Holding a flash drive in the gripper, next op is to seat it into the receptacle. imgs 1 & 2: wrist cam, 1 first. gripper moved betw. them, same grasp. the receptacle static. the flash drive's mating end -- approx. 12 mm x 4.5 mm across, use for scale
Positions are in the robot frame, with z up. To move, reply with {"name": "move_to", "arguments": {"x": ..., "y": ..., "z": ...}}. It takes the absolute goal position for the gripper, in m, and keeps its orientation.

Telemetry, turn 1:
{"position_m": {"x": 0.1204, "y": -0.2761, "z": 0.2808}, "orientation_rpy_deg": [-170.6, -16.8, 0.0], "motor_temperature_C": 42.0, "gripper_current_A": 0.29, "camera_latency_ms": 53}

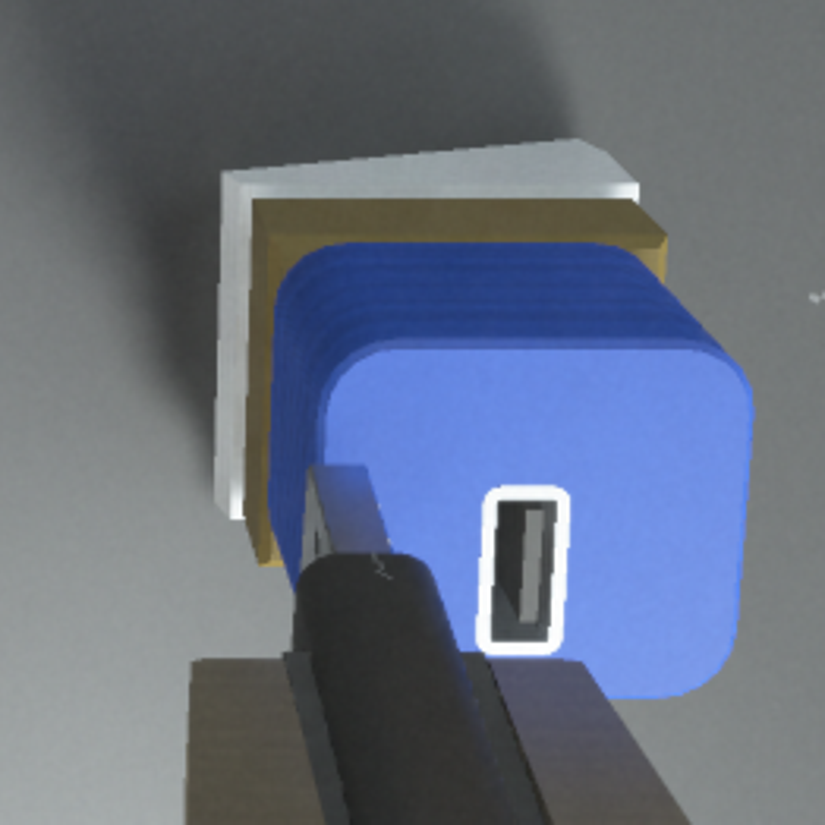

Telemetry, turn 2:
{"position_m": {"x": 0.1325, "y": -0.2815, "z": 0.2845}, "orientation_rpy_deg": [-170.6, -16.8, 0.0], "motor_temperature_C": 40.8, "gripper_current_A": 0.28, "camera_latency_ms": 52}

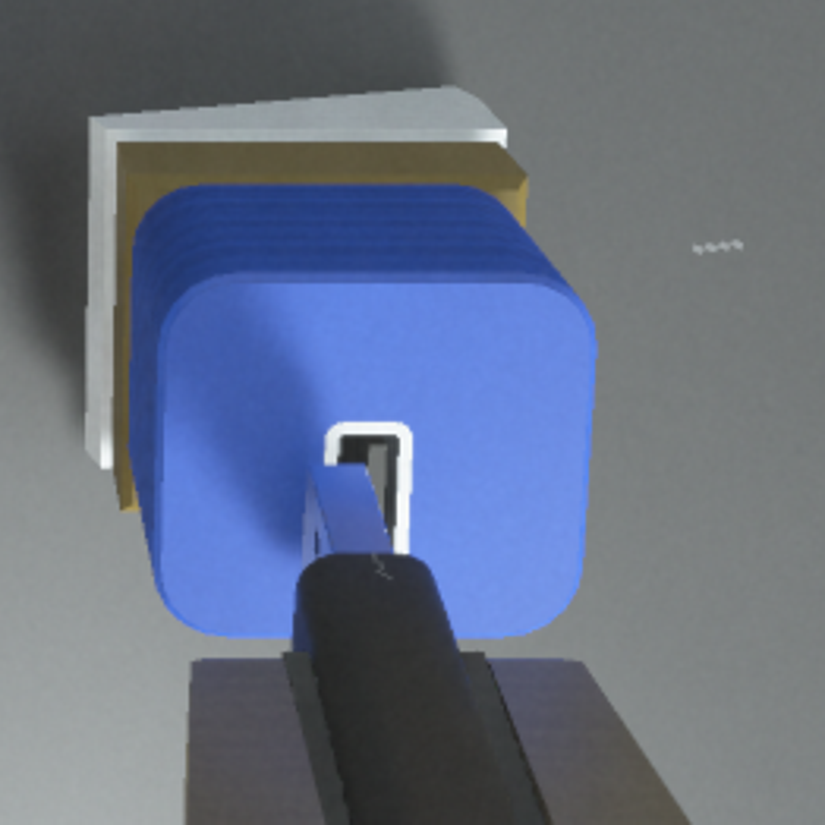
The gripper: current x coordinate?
0.1325 m
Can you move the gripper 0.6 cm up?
{"name": "move_to", "arguments": {"x": 0.1325, "y": -0.2815, "z": 0.2905}}
